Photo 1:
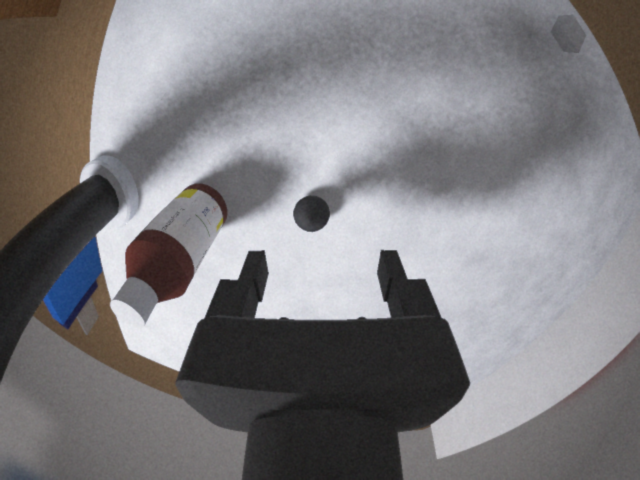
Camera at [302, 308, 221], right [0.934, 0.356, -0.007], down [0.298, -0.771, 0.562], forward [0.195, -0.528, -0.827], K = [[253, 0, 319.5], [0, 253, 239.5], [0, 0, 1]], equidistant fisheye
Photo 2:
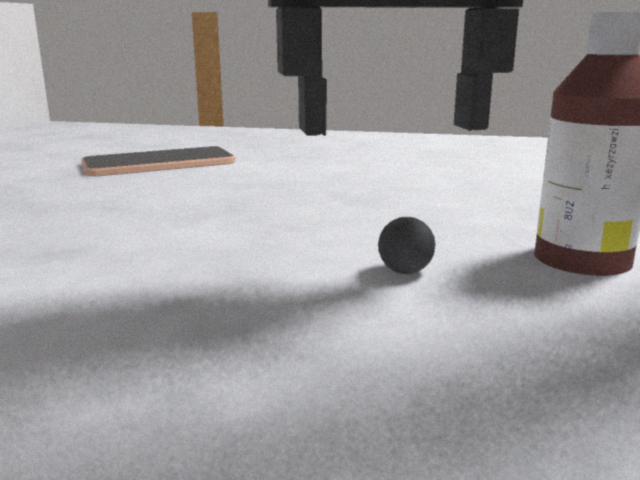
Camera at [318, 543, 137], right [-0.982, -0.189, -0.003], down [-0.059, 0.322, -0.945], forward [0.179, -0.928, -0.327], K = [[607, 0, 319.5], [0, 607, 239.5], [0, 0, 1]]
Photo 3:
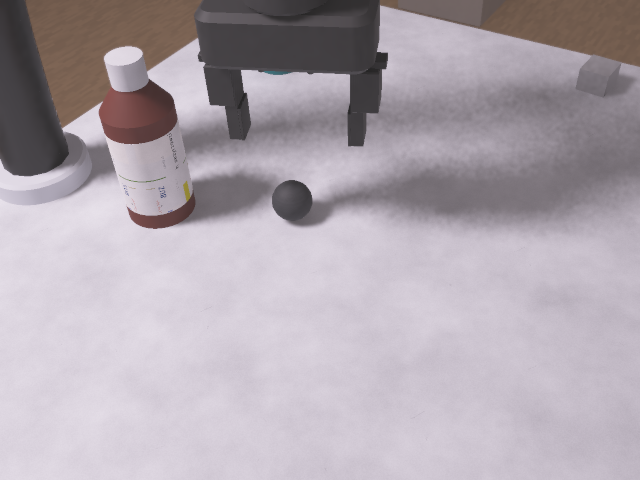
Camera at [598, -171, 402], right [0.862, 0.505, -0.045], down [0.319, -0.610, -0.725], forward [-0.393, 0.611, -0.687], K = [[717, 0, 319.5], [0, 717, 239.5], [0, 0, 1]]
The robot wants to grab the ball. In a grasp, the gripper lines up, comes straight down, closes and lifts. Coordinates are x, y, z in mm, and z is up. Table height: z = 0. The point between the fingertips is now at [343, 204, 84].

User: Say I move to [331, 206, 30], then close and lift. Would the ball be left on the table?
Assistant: Yes.

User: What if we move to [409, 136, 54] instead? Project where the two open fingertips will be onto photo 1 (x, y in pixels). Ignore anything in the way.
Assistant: [320, 309] and [396, 307]

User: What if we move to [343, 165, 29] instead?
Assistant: [267, 254] and [349, 254]
